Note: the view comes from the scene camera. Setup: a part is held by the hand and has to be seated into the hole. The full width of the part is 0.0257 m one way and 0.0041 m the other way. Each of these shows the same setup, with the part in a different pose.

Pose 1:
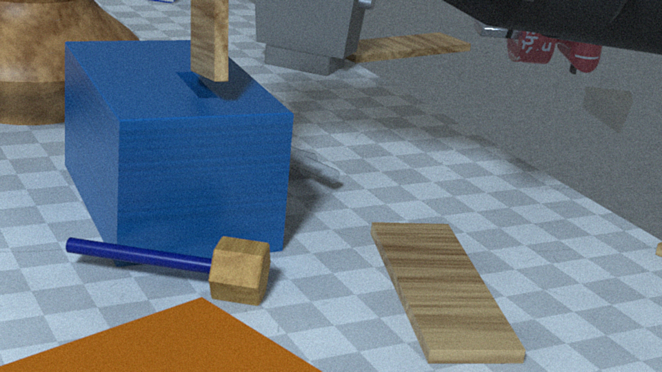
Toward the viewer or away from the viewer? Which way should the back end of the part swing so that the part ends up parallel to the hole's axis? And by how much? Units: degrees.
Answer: toward, 9°
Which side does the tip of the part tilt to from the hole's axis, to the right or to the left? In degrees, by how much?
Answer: right, 3°
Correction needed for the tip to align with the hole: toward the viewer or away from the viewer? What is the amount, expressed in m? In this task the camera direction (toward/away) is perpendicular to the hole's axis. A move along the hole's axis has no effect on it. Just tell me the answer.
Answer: away, 0.011 m
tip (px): (208, 76)
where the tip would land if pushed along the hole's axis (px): (207, 96)
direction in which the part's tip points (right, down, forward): [-0.03, 0.97, 0.22]

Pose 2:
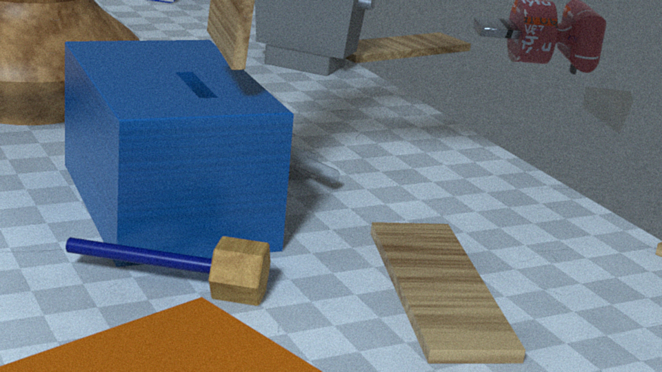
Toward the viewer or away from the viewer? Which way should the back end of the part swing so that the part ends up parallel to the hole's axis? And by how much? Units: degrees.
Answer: away, 11°
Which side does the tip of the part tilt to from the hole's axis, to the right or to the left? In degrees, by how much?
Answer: left, 3°
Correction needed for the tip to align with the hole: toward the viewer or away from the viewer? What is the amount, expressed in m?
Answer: away, 0.009 m
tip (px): (225, 50)
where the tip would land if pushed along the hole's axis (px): (222, 95)
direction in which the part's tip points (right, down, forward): [-0.16, 0.84, 0.52]

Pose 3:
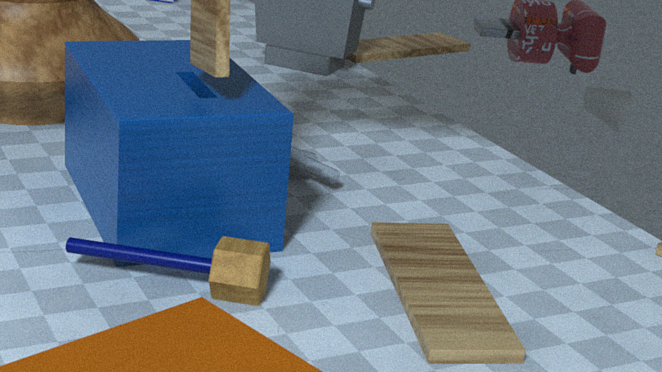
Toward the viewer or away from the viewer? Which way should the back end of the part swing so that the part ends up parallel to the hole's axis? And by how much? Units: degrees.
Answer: toward, 7°
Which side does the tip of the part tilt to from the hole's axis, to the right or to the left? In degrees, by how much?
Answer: right, 2°
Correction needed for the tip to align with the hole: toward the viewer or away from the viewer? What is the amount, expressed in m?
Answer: away, 0.011 m
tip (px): (208, 70)
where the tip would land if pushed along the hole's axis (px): (207, 95)
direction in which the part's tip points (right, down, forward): [-0.04, 0.97, 0.26]

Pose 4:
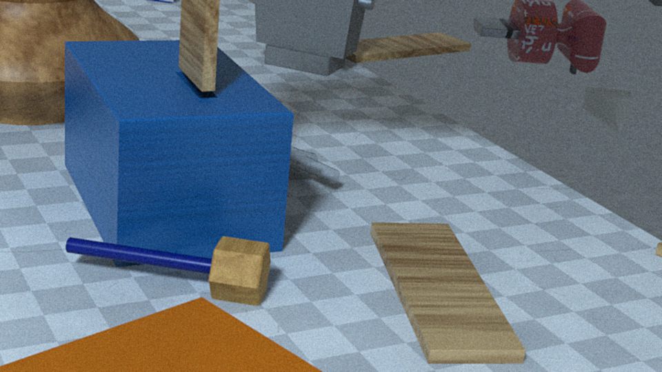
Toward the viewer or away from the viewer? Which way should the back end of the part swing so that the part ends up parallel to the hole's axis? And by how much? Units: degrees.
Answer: 0°
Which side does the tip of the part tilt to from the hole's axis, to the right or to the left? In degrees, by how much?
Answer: 0°
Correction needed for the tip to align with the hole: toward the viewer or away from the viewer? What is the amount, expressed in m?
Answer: 0.000 m
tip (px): (196, 79)
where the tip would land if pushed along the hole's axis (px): (195, 84)
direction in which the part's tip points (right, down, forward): [-0.09, 0.93, 0.37]

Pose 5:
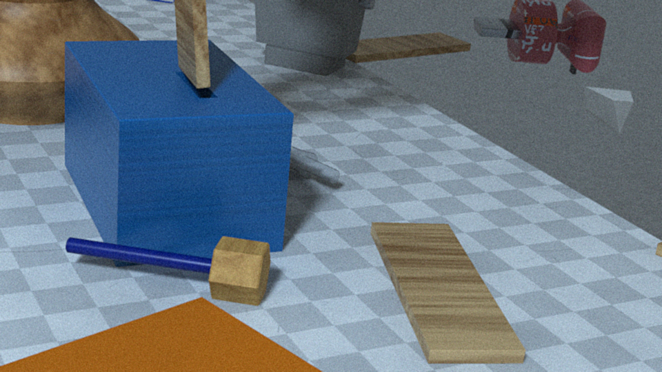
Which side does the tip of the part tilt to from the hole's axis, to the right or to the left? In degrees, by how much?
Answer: right, 6°
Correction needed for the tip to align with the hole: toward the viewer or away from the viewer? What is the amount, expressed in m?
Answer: toward, 0.002 m
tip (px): (194, 77)
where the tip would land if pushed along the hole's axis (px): (193, 82)
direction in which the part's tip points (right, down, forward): [0.01, 0.93, 0.38]

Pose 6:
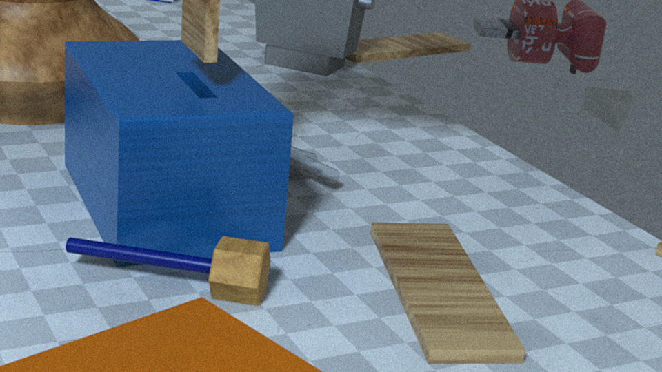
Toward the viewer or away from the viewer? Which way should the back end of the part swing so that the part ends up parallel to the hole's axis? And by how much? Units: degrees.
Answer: 0°
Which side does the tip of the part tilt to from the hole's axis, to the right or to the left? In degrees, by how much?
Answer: right, 1°
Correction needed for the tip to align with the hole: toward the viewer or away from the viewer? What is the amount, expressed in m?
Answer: toward, 0.002 m
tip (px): (198, 52)
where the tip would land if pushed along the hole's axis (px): (197, 82)
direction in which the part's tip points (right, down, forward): [-0.08, 0.93, 0.36]
